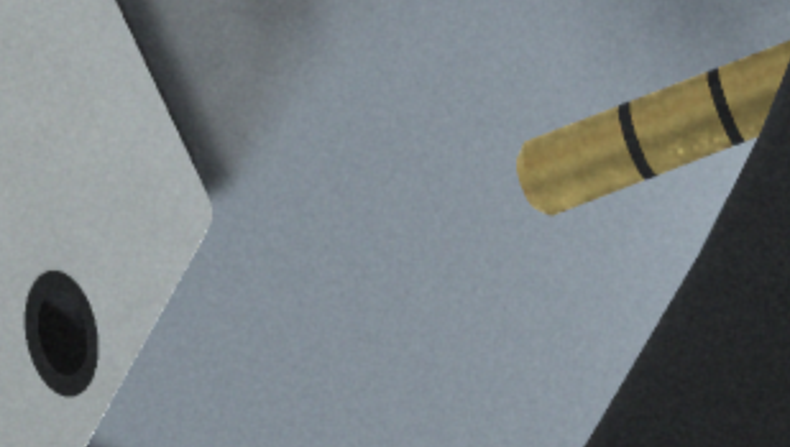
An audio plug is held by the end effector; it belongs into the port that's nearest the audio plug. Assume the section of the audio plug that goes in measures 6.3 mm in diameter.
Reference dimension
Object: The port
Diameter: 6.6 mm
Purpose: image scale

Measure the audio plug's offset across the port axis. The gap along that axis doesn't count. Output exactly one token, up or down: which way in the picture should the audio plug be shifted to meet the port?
down

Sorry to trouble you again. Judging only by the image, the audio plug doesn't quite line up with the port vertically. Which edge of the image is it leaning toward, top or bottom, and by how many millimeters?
Top, 0.9 mm

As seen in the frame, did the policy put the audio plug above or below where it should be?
Above

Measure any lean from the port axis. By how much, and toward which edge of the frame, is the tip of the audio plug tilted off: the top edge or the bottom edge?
4° toward the bottom edge

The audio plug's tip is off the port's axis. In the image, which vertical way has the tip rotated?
Down

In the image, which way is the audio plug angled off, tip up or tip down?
Tip down

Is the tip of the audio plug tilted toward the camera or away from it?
away

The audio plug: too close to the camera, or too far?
Too far

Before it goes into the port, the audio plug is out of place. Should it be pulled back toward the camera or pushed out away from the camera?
Pulled back
